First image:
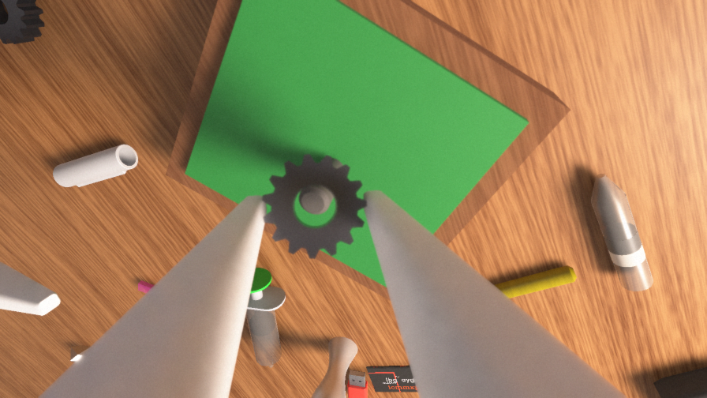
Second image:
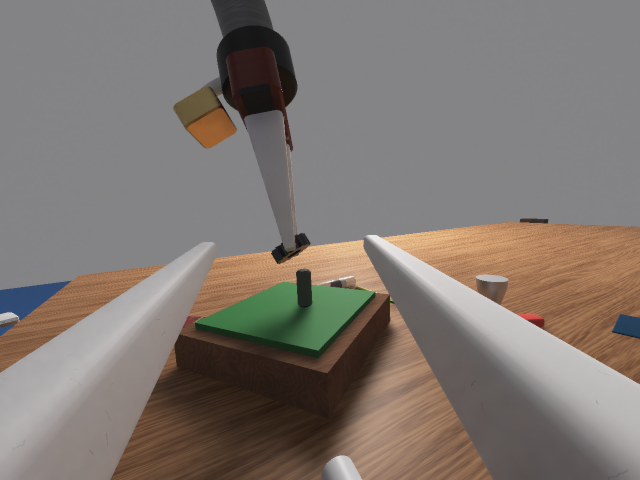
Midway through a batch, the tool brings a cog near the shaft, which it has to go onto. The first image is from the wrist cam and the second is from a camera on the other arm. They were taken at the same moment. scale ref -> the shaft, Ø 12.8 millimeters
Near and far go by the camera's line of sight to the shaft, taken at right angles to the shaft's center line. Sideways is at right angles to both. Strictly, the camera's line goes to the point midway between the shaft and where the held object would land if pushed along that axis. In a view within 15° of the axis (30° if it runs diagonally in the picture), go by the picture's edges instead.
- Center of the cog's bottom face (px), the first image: (315, 205)
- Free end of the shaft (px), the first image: (312, 202)
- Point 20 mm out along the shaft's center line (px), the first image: (296, 231)
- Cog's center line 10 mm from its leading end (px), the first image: (315, 206)
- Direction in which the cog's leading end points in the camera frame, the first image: [-0.10, 0.01, 1.00]
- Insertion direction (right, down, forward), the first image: [0.19, -0.48, 0.86]
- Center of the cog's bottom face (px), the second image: (294, 253)
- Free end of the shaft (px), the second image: (303, 269)
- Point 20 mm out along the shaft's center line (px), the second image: (302, 247)
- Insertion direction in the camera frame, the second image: [0.04, 0.99, 0.13]
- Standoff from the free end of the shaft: 13.6 mm
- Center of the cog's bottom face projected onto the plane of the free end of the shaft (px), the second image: (295, 268)
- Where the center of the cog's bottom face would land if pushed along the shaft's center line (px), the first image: (324, 187)
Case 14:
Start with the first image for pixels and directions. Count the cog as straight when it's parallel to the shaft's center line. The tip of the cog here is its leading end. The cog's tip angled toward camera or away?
away
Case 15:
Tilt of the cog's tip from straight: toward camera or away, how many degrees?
Away, 34°
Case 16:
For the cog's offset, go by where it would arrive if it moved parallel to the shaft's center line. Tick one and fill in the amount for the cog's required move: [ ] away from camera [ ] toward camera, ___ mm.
Away from camera, 9.0 mm
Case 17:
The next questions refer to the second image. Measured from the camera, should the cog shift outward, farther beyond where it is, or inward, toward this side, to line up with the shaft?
Inward
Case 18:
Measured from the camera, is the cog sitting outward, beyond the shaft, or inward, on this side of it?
Outward
